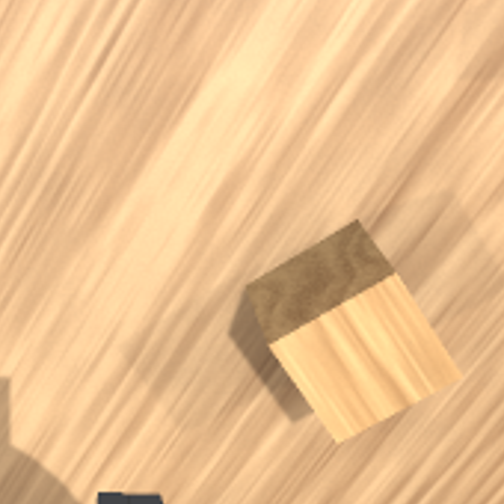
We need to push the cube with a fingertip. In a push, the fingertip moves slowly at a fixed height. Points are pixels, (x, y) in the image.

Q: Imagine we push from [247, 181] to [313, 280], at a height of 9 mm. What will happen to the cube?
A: It slides along with almost no turn.
